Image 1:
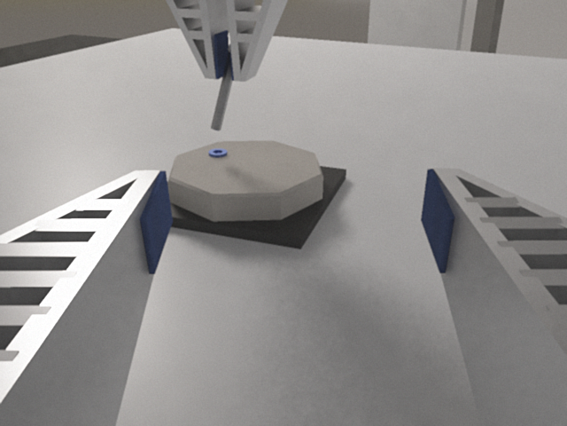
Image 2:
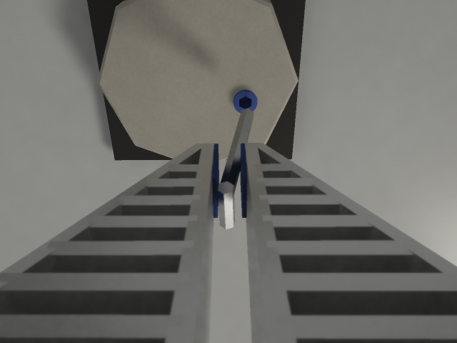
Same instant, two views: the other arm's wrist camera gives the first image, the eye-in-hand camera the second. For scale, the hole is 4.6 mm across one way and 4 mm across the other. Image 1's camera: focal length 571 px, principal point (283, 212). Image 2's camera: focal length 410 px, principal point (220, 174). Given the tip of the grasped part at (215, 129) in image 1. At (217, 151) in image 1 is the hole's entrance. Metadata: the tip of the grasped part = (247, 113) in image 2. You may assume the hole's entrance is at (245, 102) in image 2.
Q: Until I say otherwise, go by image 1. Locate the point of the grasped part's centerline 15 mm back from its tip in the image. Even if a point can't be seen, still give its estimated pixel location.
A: (224, 93)
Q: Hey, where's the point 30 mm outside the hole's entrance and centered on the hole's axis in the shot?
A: (214, 80)
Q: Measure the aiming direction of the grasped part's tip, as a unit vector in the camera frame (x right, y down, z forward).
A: [-0.26, 0.92, 0.28]
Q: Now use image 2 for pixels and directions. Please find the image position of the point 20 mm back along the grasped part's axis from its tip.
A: (235, 157)
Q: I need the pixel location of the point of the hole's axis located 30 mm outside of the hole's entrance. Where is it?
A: (249, 145)
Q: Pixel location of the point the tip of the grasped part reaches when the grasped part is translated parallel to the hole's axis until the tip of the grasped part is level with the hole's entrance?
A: (246, 101)
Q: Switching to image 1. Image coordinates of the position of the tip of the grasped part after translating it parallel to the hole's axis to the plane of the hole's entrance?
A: (216, 151)
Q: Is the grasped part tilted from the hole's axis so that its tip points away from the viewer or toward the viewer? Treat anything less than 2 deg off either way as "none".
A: toward
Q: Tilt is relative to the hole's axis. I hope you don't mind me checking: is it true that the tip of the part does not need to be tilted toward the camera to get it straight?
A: Yes
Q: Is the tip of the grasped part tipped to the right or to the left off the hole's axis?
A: left
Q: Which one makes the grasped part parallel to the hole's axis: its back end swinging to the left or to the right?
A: left
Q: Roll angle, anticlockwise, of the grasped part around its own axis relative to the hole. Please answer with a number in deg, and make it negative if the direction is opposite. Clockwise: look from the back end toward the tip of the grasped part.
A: 0
